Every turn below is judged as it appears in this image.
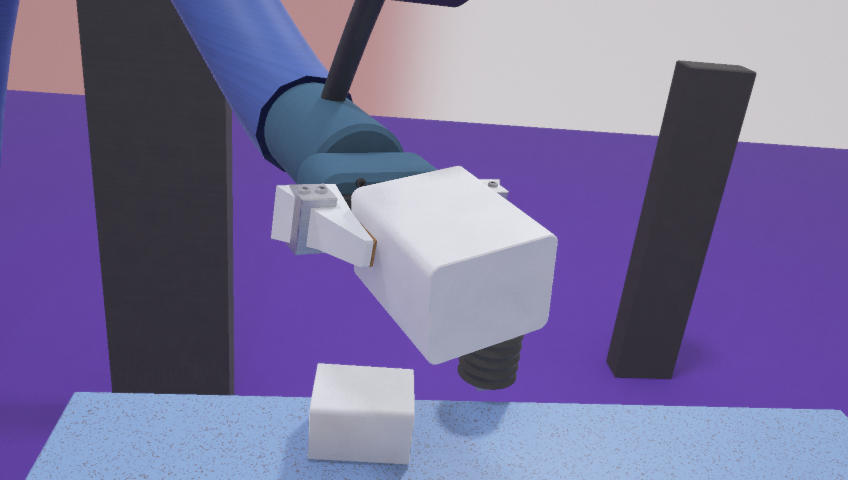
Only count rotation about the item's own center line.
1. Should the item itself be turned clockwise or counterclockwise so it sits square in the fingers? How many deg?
Clockwise, 10.9°
